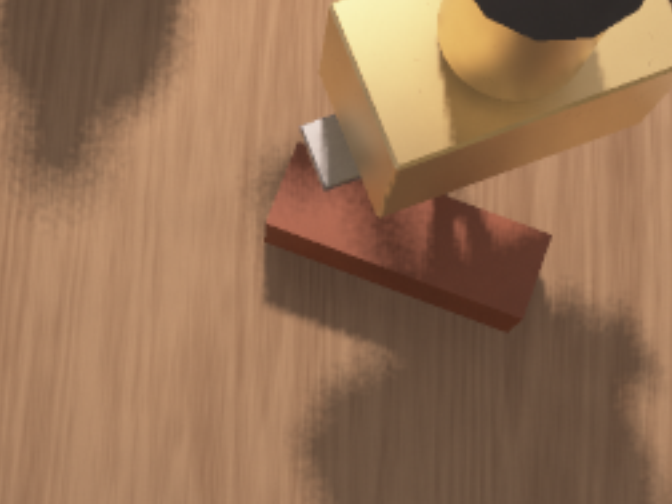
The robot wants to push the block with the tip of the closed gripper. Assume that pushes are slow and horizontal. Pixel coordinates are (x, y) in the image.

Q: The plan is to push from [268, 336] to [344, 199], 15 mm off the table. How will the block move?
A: It slides, and turns clockwise by about 25° (seen from above).
